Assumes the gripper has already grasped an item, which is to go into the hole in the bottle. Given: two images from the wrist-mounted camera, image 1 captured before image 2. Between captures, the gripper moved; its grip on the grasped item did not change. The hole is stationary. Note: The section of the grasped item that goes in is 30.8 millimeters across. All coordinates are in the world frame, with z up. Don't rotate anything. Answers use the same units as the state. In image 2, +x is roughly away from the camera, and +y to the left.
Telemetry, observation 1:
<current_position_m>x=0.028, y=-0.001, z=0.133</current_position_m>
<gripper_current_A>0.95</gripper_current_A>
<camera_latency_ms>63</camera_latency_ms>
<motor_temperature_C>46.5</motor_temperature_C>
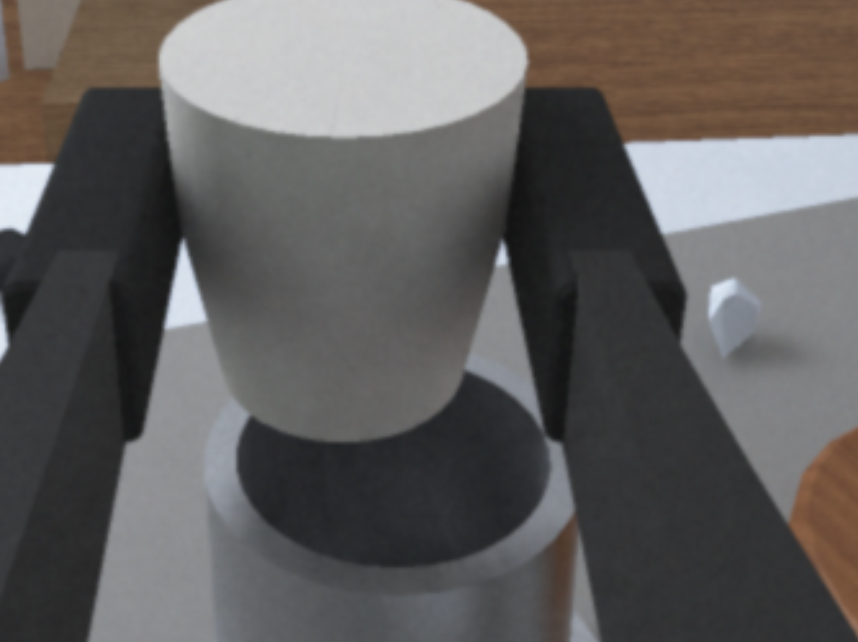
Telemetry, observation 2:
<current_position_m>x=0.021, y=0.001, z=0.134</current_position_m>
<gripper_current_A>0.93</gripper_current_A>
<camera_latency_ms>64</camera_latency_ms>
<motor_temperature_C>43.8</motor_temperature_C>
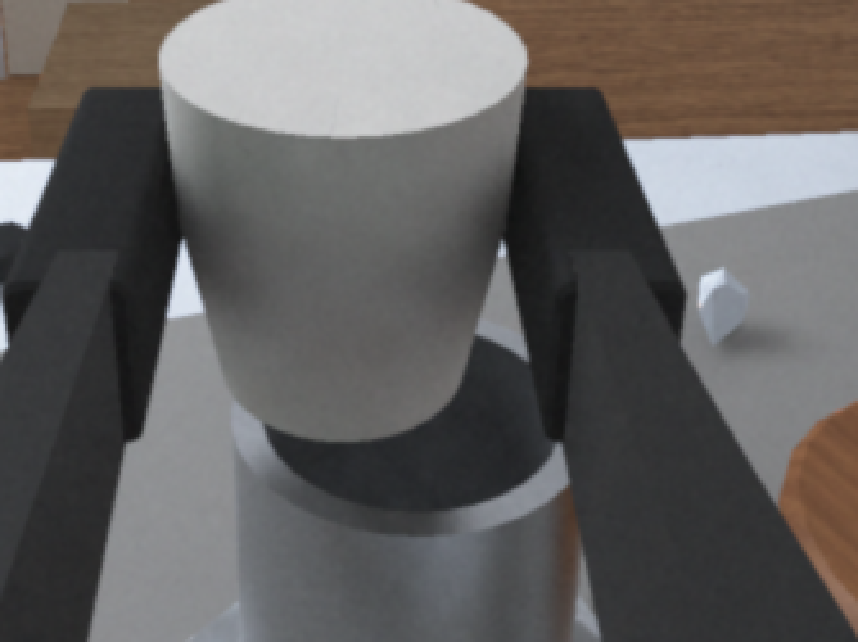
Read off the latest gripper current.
0.93 A
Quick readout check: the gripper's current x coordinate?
0.021 m
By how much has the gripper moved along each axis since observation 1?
x=-0.007, y=0.002, z=0.001
